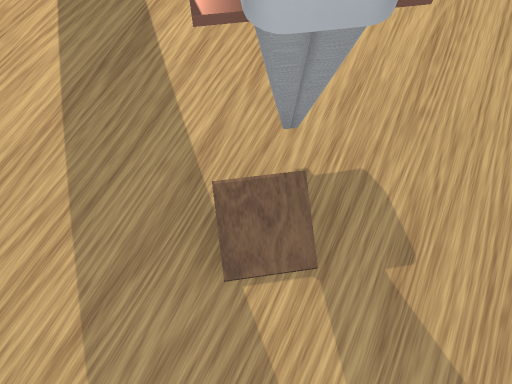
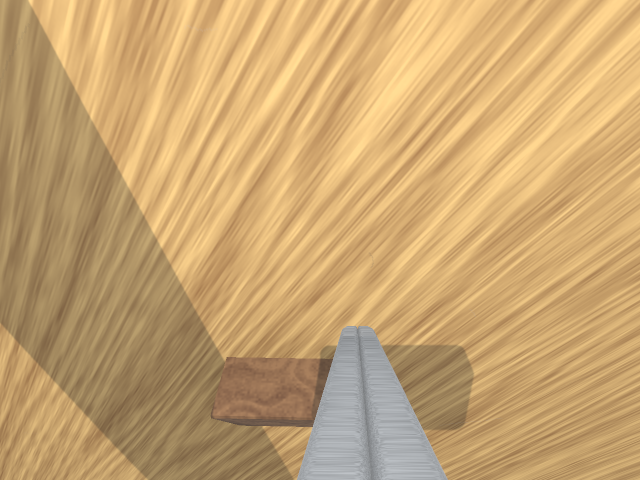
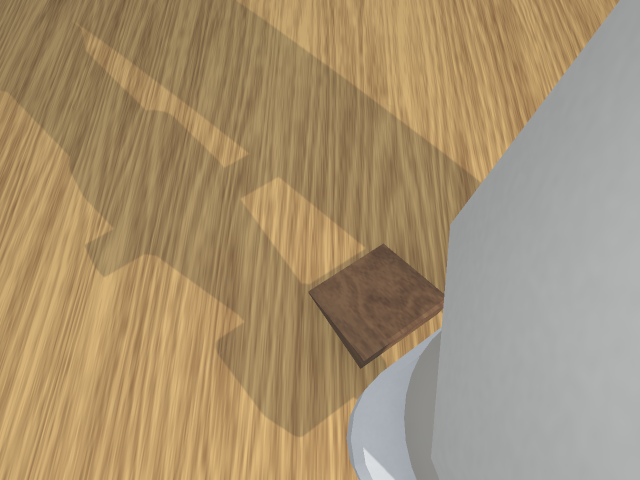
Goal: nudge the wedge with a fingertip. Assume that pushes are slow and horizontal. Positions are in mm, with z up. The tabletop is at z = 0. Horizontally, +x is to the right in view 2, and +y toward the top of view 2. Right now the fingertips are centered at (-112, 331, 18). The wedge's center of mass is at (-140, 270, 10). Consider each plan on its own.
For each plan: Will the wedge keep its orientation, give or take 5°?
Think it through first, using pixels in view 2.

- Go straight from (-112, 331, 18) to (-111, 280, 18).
Center of mass: (289, 402)
Path: (357, 330) to (352, 409)
Looking along the push, its line passes 29 mm left of the center of mass.
Pushing on the left turns it clockwise.
Answer: No.

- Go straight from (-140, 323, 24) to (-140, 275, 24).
Center of mass: (289, 402)
Path: (278, 356) to (285, 426)
The line of the push goes through the center of mass.
That leaves almost no lever to turn it.
Answer: Yes.

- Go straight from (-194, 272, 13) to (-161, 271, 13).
Center of mass: (289, 402)
Path: (173, 404) to (244, 407)
The line of the push goes through the center of mass.
That leaves almost no lever to turn it.
Answer: Yes.
